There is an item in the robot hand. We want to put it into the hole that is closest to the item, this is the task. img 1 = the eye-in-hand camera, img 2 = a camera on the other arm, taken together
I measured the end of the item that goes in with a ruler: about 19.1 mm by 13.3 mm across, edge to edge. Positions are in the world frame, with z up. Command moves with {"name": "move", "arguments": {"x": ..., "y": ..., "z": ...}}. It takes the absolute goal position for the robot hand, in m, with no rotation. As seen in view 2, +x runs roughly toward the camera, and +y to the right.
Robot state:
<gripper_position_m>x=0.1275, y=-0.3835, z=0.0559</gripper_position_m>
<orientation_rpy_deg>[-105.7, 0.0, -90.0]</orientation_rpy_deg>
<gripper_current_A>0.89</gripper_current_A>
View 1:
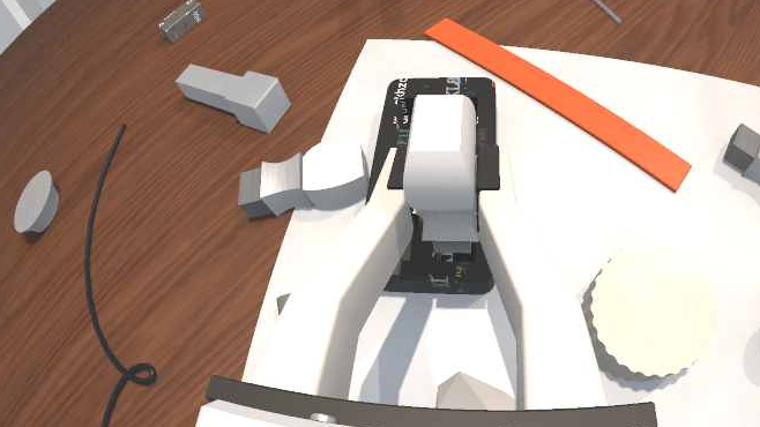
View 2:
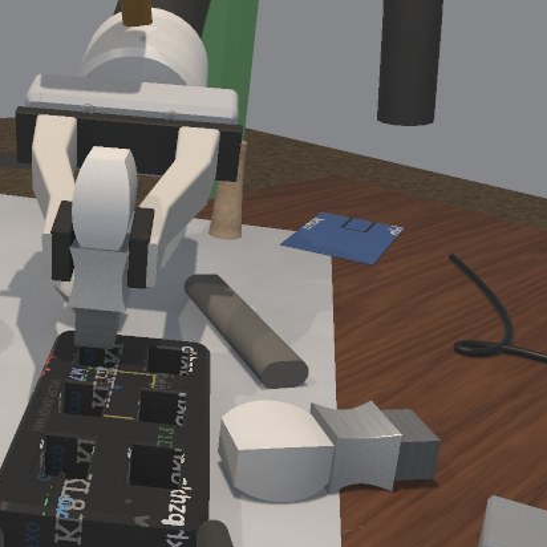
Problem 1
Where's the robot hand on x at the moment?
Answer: 0.1275
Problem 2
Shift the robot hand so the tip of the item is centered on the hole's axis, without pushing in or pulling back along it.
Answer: {"name": "move", "arguments": {"x": 0.1275, "y": -0.3835, "z": 0.0559}}
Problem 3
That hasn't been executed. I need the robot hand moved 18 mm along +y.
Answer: {"name": "move", "arguments": {"x": 0.1275, "y": -0.3655, "z": 0.0559}}
